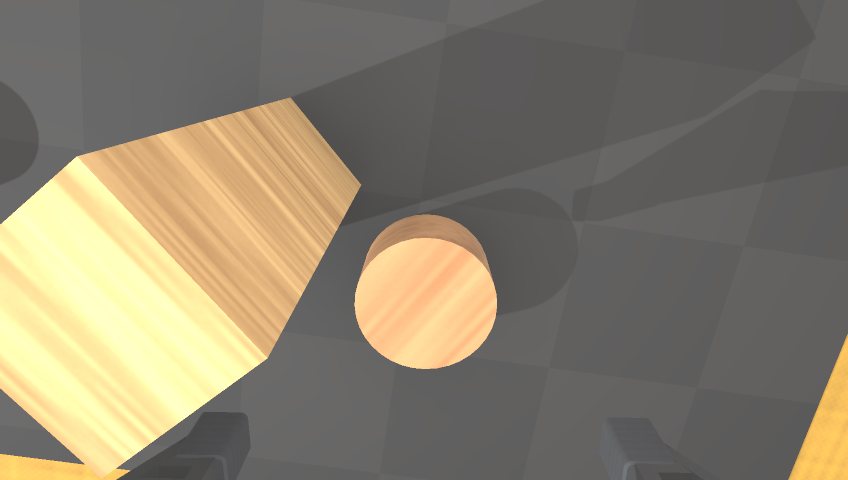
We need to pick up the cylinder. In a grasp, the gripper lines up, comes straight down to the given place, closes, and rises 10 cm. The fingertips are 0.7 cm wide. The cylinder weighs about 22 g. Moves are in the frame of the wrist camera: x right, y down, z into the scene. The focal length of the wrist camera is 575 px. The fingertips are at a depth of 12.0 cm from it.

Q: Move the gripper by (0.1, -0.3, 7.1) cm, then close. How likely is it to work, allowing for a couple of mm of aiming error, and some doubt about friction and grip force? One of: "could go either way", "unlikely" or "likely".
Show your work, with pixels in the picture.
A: Open fingertips: (318, 350) and (538, 353)
Their height above the table: 1.4 cm
Way in: clear.
The fingers overlap it by 1.2 cm from their tips.
They only catch its edge, so the first finger pushes it aside.
Answer: unlikely
